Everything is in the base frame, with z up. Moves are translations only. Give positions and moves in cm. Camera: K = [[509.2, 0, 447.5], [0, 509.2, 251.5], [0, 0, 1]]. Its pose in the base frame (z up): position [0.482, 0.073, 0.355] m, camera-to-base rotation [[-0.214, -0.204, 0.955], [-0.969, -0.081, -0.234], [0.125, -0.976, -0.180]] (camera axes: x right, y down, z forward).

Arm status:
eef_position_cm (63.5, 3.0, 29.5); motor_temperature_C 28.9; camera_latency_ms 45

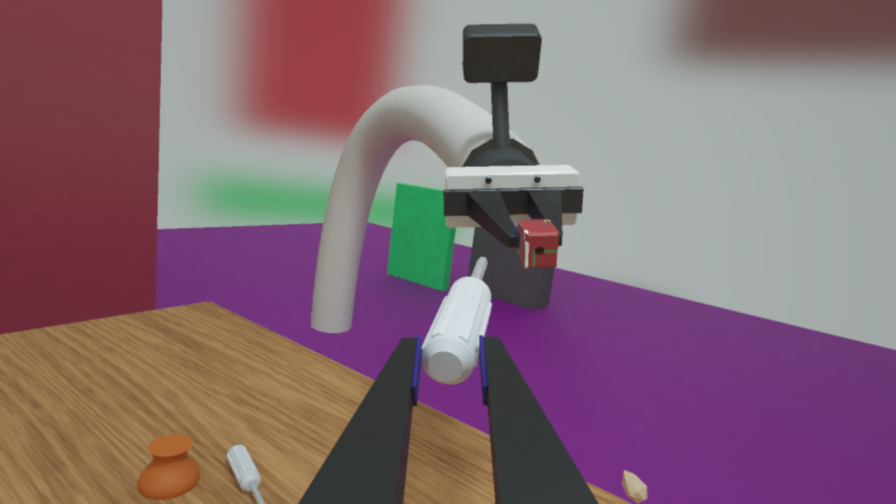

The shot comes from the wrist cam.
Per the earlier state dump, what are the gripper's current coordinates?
(63.5, 3.0, 29.5)
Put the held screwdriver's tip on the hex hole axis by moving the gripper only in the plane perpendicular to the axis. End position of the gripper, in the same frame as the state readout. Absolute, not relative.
(62.9, 0.1, 29.9)
